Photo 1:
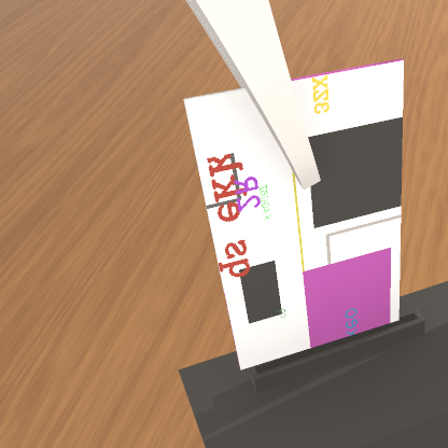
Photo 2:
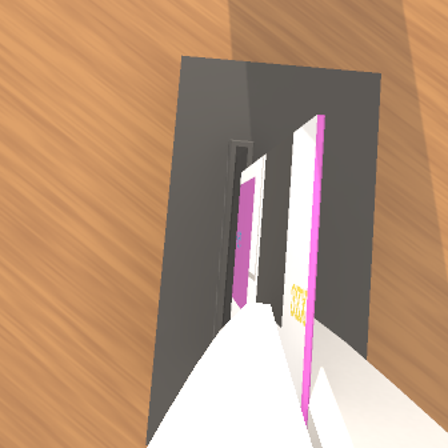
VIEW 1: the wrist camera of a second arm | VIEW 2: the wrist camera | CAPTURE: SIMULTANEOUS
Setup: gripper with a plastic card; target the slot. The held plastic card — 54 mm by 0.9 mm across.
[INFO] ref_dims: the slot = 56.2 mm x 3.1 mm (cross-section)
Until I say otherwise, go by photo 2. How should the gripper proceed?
Shift the plastic card 5.8 mm up in the image. Then slide it straight in.
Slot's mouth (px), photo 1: (338, 342)
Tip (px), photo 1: (322, 343)
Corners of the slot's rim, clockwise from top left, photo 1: (254, 367), (413, 312), (418, 318), (257, 373)
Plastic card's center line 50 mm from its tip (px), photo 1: (310, 209)
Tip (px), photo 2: (235, 280)
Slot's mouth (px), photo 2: (233, 255)
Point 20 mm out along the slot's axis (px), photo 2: (240, 263)
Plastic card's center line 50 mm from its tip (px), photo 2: (262, 308)
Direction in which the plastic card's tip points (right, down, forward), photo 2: [-0.02, 0.15, 0.99]
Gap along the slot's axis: 2.3 mm
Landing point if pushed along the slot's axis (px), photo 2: (234, 278)
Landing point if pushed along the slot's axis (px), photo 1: (323, 348)
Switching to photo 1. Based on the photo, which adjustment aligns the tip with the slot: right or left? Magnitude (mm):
Right, 5.3 mm
